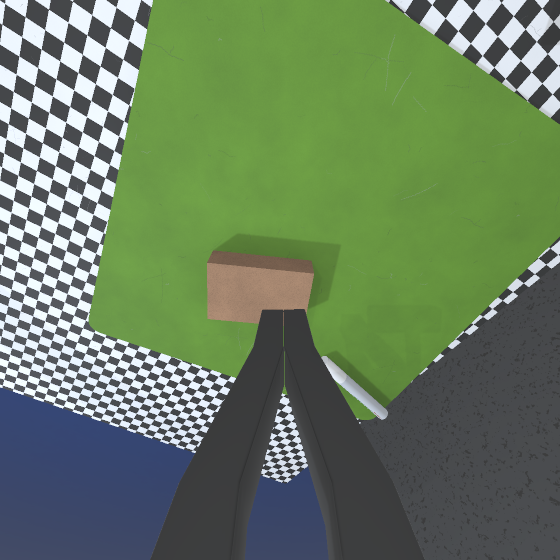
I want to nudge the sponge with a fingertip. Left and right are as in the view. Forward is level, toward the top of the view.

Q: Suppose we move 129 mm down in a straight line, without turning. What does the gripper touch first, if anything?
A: Nothing
